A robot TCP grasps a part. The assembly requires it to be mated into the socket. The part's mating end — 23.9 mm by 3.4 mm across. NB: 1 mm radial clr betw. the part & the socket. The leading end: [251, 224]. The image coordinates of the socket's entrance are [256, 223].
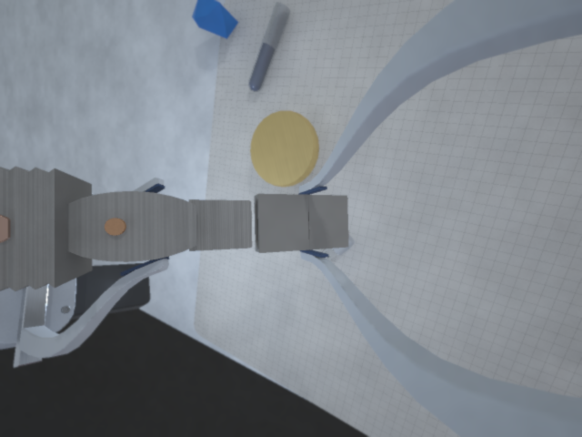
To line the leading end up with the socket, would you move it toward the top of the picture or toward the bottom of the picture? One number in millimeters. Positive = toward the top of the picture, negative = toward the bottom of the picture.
0

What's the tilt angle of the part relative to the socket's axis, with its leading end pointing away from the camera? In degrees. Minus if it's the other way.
0
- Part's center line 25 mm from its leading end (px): [199, 225]
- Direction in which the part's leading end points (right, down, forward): [0.93, -0.01, 0.37]
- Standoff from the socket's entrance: 3 mm
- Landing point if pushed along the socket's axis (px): [256, 224]
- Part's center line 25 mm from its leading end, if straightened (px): [199, 225]
